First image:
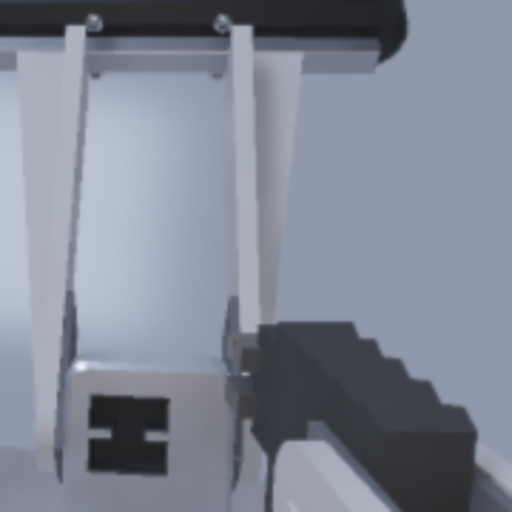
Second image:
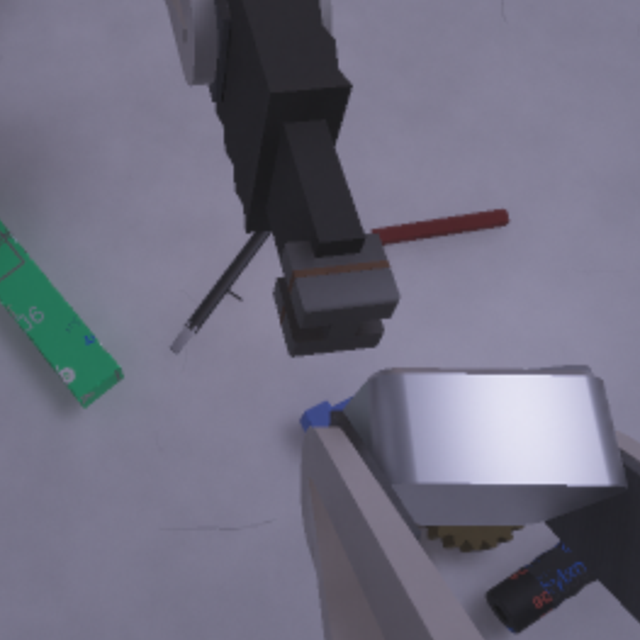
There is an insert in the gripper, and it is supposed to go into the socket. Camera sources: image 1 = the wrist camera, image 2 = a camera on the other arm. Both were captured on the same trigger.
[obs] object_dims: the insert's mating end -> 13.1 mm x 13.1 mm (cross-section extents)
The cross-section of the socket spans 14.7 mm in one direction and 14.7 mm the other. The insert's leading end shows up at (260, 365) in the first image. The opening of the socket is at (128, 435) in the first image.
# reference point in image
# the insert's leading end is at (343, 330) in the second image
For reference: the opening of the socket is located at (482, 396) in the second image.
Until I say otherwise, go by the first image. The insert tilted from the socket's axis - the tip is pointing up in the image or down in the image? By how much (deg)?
up, 8 deg
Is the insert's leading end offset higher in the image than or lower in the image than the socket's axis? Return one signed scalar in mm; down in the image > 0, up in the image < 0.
-15
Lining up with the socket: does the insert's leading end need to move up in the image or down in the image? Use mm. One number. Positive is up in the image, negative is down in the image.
-15
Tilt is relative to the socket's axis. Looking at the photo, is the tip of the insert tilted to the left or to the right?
To the left.
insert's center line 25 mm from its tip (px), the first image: (299, 412)
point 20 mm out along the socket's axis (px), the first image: (126, 461)
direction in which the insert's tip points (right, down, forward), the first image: [-0.02, -0.21, 0.98]
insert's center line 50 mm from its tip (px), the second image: (265, 75)
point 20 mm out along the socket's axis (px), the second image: (462, 277)
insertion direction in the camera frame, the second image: [-0.01, 0.90, -0.43]
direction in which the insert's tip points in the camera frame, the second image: [0.14, 0.83, -0.55]
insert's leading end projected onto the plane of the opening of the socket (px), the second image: (346, 360)
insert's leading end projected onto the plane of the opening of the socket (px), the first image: (257, 361)
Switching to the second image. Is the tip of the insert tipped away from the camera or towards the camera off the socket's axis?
towards
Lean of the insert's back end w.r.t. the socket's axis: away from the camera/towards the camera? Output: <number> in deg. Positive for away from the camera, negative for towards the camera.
5
